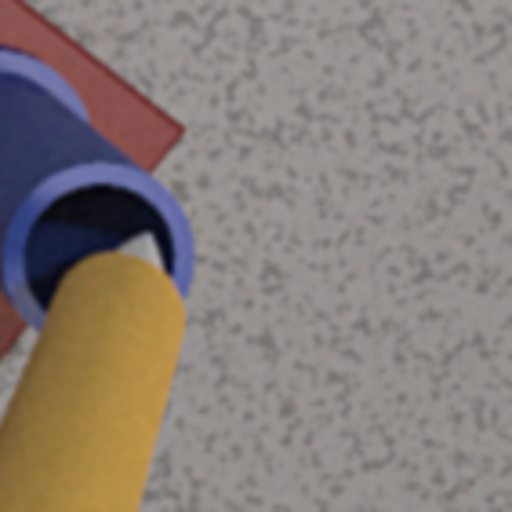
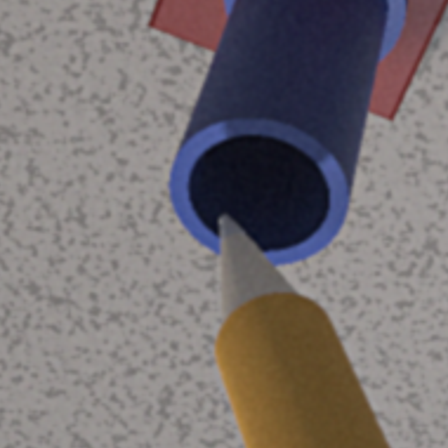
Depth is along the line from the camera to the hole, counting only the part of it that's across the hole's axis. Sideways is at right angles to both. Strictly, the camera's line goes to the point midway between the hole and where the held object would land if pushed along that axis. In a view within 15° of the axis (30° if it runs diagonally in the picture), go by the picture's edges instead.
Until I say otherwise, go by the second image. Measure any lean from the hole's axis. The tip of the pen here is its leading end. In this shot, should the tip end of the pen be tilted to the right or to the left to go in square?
It should be tilted to the right.

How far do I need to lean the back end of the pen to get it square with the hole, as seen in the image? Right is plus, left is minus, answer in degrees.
-17°

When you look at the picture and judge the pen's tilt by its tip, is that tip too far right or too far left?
The tip is too far left.

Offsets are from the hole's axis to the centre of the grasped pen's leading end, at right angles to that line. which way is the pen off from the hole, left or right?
left

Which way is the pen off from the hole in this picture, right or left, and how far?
Left, 2.4 mm

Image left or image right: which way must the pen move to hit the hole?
Image right

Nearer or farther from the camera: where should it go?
nearer

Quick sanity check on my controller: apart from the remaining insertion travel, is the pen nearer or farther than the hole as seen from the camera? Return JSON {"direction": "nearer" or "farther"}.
{"direction": "farther"}

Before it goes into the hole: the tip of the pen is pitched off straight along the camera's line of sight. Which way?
Away from the lens
